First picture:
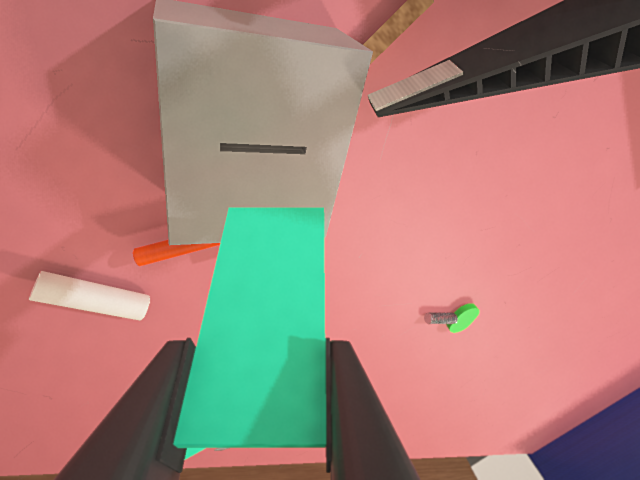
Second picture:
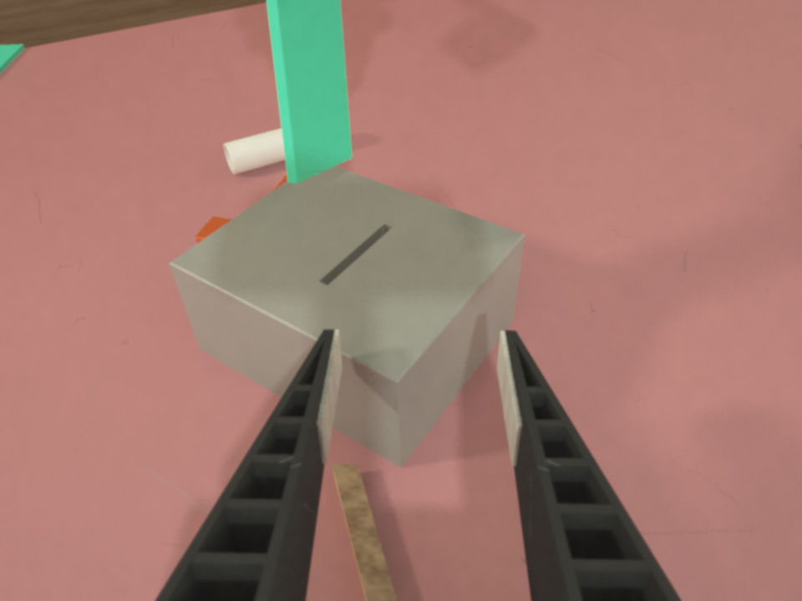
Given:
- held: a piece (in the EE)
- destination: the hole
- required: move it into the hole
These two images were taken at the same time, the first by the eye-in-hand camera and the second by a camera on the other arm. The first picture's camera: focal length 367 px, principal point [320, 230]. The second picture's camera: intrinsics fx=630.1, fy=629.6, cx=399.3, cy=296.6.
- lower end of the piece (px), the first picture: [276, 210]
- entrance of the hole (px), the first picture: [264, 148]
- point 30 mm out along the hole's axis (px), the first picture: [283, 193]
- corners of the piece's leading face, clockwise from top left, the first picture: [228, 207], [324, 207], [324, 212], [230, 212]
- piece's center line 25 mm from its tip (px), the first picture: [270, 271]
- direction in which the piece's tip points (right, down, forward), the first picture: [0.00, -0.75, 0.66]
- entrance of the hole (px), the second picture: [357, 252]
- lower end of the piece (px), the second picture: [322, 170]
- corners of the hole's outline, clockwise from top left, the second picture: [318, 281], [384, 223], [392, 227], [327, 285]
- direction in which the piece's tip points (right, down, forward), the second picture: [0.04, 0.91, 0.40]
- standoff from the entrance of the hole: 25 mm
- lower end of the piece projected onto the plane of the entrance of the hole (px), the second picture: [331, 242]
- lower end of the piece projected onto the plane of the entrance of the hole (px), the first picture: [262, 172]

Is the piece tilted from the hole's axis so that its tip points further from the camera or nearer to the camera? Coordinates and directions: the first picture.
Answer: nearer

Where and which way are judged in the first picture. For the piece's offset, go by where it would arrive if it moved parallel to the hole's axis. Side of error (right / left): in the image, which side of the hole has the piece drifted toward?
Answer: Left

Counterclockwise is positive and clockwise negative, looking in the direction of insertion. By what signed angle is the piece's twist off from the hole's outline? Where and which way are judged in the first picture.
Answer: +13°

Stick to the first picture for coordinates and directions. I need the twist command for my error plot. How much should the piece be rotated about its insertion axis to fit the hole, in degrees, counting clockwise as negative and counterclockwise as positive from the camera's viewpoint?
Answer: -13°

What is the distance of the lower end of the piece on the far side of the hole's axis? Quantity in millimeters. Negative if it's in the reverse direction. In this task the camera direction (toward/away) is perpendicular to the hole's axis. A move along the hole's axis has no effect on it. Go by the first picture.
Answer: +9

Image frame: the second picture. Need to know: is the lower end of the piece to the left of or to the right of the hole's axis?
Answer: left

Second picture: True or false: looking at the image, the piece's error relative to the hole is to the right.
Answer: False

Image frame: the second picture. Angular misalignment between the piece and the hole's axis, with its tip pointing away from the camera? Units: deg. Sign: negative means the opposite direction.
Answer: -19

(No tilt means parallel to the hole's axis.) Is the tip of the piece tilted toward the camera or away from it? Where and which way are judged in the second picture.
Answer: toward
